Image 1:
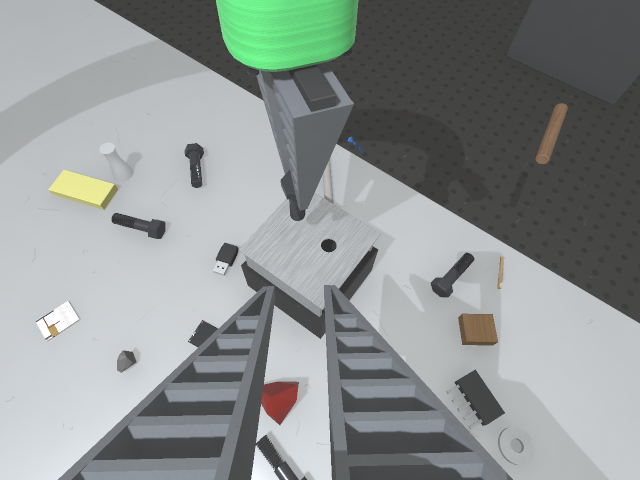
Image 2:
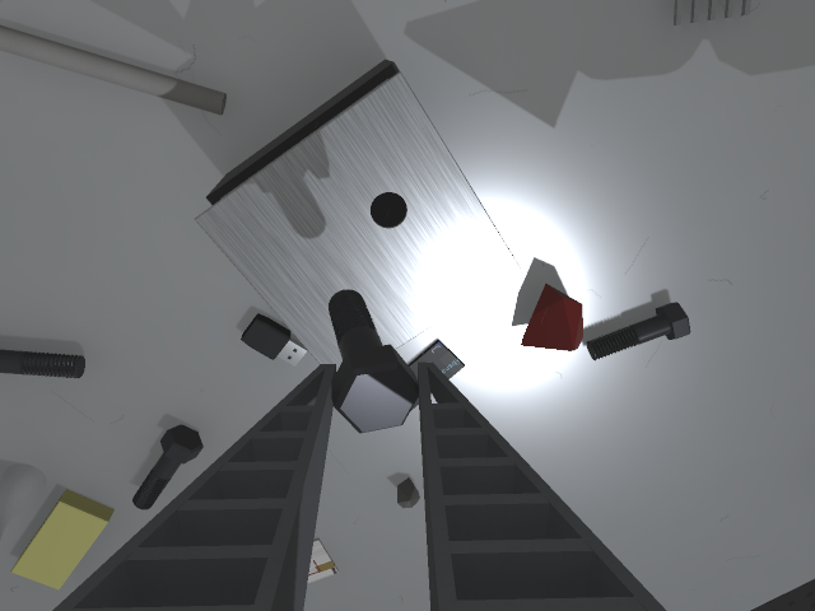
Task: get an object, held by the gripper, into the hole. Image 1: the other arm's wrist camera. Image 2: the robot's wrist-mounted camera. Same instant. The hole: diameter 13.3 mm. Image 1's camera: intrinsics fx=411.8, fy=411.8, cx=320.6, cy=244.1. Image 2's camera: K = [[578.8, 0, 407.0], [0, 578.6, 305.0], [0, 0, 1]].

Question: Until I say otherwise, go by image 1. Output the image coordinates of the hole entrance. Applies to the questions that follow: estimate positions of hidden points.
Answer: (328, 245)
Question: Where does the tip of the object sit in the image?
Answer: (297, 214)
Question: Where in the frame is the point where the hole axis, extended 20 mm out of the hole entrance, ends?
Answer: (329, 233)
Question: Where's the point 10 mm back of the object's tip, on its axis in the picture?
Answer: (297, 208)
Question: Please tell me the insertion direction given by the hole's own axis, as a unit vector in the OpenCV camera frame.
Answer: [-0.03, 0.47, 0.88]
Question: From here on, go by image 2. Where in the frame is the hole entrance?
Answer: (388, 210)
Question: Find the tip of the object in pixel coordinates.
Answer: (346, 305)
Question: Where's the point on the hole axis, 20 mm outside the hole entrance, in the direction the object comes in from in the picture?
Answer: (393, 226)
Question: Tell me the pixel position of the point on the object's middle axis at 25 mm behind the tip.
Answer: (359, 343)
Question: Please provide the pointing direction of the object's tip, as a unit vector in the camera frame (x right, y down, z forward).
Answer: [-0.24, -0.43, 0.87]
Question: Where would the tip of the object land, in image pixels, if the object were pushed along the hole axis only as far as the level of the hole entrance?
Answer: (345, 267)
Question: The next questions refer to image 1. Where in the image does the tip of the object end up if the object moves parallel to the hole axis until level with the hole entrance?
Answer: (298, 236)
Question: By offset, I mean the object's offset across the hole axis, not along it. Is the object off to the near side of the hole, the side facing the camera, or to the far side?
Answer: far
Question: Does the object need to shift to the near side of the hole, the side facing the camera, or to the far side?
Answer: near
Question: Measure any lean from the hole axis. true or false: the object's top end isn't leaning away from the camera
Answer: true
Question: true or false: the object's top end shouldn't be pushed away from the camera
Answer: false
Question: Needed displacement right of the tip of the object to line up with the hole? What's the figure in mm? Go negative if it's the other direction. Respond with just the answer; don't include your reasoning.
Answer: 25.6
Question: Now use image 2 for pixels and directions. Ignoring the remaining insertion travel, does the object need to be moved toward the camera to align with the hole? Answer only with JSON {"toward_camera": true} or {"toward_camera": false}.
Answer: {"toward_camera": true}
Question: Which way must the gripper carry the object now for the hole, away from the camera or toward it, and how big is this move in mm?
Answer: Toward the camera, 19.2 mm.
